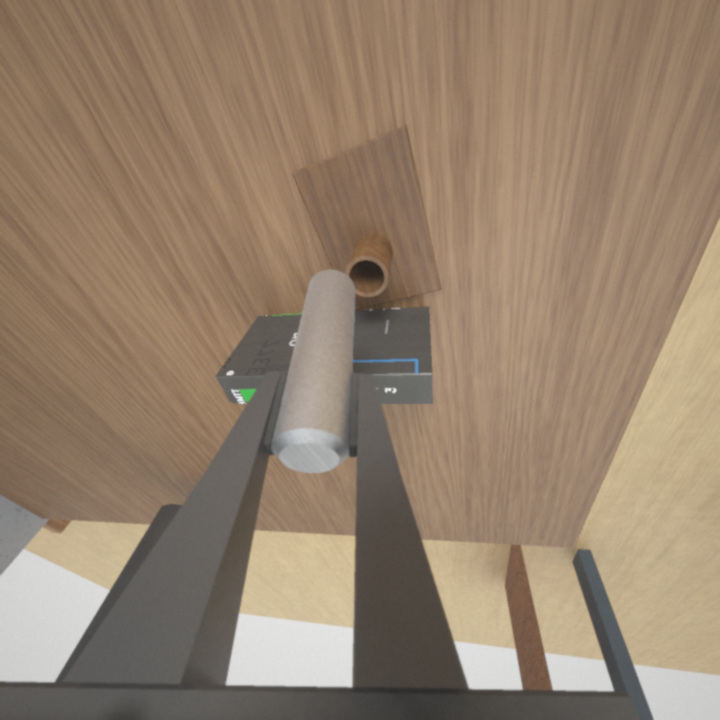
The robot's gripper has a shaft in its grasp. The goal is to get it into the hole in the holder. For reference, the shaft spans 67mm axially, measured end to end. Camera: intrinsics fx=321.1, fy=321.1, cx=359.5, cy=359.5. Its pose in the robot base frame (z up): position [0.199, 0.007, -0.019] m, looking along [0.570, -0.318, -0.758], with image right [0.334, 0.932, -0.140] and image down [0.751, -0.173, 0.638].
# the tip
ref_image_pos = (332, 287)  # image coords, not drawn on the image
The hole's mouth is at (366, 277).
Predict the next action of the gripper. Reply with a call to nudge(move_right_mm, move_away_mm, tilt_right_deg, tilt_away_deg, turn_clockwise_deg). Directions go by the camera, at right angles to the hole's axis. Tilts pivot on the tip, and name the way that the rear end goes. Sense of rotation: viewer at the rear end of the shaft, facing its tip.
nudge(11.9, 14.1, -8, -2, 0)

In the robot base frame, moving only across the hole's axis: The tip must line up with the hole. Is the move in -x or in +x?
+x

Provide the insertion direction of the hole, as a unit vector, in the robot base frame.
[0.00, 0.00, -1.00]

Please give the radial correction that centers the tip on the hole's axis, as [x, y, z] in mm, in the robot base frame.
[18.5, 0.7, 0.0]

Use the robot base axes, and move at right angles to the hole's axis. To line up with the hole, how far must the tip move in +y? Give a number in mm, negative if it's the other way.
1

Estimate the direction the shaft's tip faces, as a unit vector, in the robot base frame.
[-0.11, -0.10, -0.99]
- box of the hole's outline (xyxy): [349, 260, 384, 293]
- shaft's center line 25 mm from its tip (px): (326, 332)
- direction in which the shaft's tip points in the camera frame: [0.01, -0.70, 0.72]
